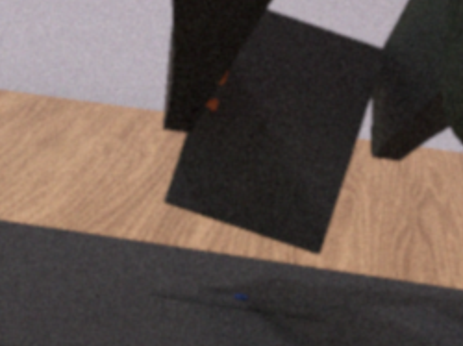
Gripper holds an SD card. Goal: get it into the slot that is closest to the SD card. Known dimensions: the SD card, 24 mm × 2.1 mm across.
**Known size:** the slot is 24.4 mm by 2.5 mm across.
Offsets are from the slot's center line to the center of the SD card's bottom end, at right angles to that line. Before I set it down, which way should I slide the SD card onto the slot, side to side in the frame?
Right
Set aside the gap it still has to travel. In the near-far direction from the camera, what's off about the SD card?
It's too far from the camera.
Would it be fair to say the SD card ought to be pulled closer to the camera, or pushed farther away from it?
pulled
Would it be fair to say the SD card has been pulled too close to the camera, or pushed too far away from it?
pushed
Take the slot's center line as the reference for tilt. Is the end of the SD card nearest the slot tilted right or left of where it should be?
left
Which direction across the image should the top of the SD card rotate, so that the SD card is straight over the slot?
Left
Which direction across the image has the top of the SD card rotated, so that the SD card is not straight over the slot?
Right
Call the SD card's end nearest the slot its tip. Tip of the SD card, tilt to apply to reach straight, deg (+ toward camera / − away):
-16°
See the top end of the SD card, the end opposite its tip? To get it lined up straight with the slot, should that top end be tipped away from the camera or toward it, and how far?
Toward the camera, 16 degrees.
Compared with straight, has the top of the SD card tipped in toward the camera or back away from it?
It has tipped 16 degrees back away from the camera.
